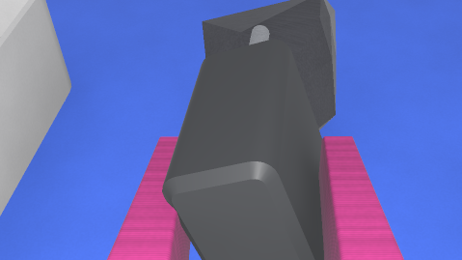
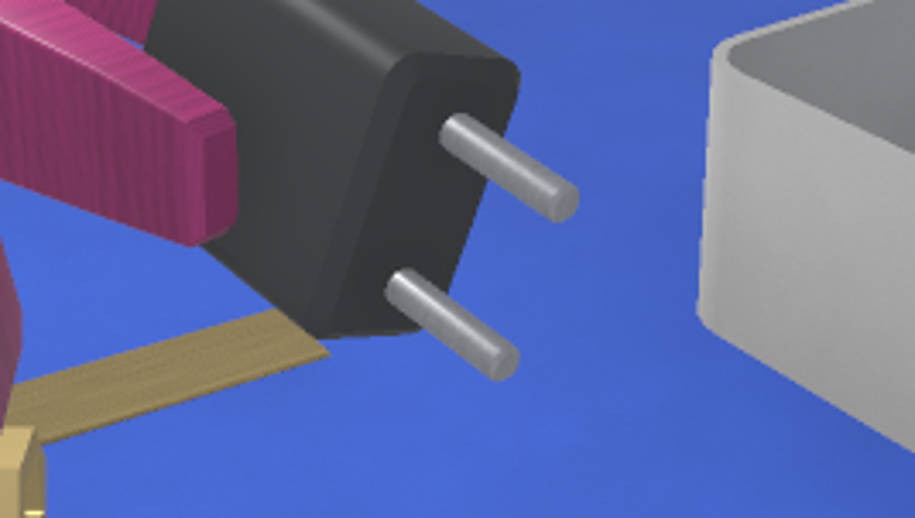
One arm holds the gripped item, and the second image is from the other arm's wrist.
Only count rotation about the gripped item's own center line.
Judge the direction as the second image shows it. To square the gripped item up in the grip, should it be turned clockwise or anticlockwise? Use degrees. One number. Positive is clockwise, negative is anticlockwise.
-19
